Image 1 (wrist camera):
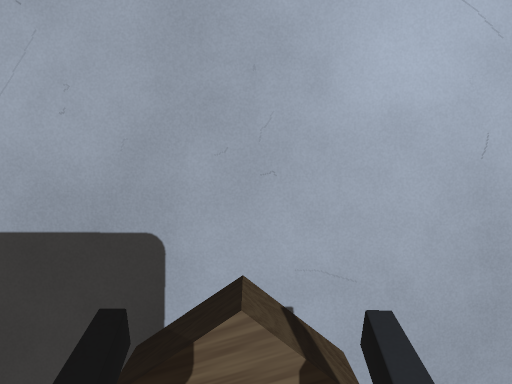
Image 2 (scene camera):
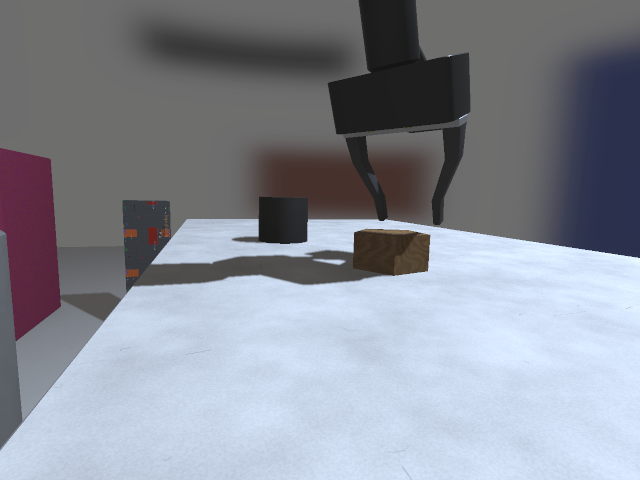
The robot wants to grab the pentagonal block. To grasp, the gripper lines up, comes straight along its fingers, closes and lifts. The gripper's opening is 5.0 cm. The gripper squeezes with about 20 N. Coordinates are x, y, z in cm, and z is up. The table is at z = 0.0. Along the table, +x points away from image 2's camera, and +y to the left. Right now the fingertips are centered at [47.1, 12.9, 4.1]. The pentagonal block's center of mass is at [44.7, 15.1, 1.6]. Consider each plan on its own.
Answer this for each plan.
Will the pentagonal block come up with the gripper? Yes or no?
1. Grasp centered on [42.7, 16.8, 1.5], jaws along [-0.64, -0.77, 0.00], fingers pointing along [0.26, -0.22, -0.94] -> Yes
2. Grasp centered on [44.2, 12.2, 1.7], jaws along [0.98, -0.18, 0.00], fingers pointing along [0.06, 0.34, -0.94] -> No
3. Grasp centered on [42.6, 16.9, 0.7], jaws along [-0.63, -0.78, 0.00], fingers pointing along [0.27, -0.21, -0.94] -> Yes
